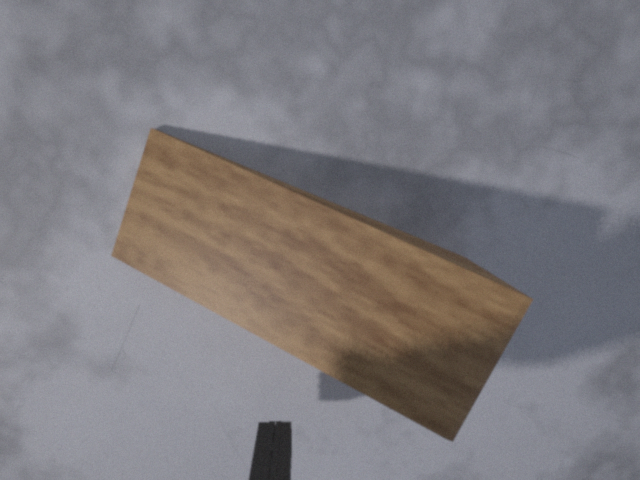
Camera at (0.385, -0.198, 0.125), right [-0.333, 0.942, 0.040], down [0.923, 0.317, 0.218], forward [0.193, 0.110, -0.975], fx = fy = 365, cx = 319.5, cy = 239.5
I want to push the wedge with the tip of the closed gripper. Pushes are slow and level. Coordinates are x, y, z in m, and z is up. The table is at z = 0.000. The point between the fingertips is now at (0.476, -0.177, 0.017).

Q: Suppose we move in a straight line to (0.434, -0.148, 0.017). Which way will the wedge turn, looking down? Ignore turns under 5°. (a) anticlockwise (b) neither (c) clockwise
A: a

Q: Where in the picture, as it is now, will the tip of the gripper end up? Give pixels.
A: (400, 353)

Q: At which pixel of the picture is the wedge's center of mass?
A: (340, 284)
